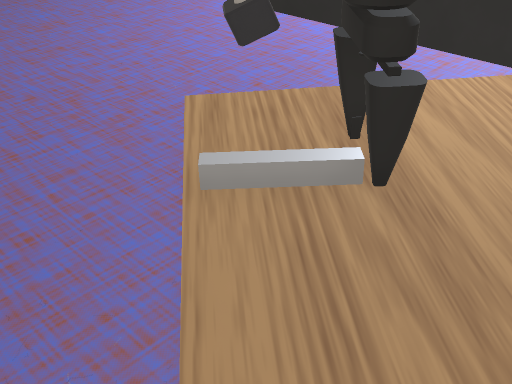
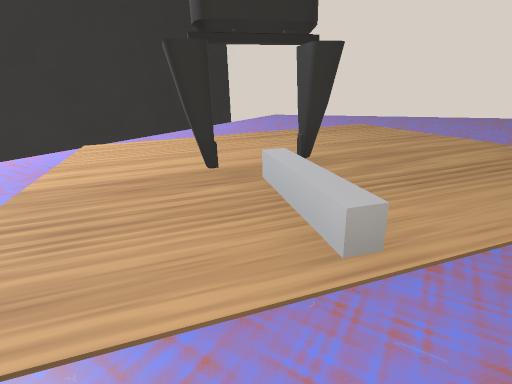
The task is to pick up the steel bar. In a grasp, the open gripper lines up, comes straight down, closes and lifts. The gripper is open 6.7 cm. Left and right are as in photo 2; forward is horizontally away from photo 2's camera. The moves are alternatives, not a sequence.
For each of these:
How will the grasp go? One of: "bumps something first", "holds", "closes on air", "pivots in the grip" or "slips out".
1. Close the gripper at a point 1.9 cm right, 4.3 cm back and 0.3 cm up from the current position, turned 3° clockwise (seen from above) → holds
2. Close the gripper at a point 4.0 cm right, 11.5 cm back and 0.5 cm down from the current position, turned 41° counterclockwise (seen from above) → slips out
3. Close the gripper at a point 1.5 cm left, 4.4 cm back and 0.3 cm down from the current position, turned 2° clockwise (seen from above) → bumps something first
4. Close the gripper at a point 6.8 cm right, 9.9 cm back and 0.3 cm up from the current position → bumps something first
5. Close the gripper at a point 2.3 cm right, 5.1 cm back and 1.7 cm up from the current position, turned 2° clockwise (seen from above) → closes on air
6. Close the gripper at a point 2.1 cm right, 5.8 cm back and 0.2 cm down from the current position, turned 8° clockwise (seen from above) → holds
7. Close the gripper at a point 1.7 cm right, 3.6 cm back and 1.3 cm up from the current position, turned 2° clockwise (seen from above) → closes on air
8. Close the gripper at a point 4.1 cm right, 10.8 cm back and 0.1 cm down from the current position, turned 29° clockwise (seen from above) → pivots in the grip
